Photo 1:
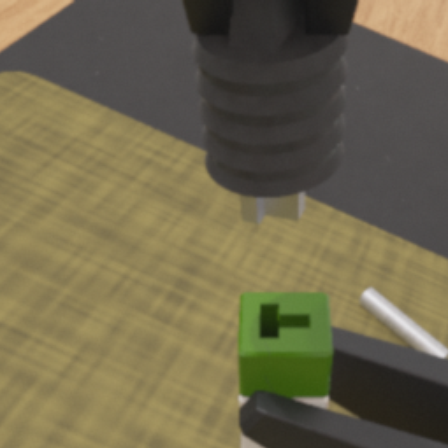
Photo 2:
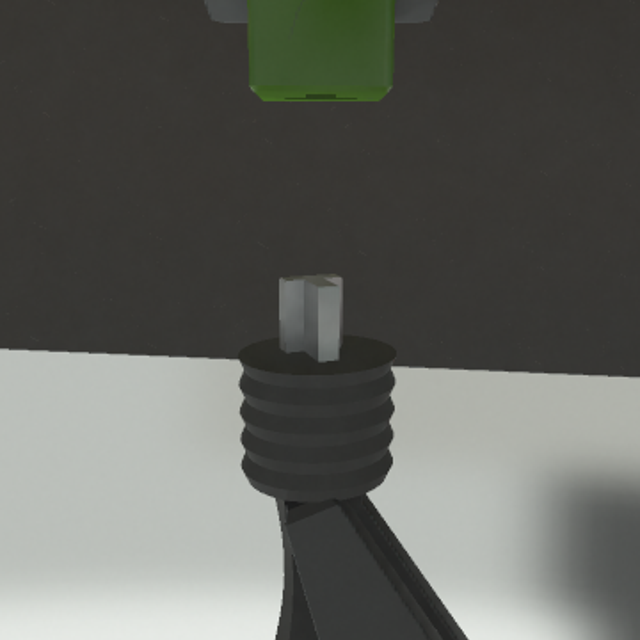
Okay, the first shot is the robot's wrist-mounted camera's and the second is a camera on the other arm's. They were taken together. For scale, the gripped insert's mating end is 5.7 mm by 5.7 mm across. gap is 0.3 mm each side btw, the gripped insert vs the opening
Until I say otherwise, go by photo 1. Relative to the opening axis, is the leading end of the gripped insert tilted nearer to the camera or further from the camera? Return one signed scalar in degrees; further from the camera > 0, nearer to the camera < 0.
0

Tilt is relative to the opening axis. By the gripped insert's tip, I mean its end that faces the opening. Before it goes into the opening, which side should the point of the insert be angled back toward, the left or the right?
It should be angled back toward the left.

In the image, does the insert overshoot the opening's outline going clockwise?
Yes.

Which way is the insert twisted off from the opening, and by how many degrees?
Clockwise, 20°
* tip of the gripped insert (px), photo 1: [276, 211]
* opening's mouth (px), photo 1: [285, 320]
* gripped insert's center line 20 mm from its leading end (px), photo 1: [269, 17]
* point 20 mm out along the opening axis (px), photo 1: [289, 178]
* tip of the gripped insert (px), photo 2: [317, 280]
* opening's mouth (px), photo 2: [320, 96]
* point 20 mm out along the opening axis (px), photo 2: [320, 328]
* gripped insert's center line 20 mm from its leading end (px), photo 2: [317, 479]
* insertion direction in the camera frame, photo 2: [0.00, -0.96, -0.27]
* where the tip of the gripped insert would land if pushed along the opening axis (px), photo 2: [318, 98]
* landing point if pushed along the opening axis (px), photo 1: [274, 319]

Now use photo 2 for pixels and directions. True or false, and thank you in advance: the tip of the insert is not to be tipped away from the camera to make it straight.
False

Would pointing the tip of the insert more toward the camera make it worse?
Yes
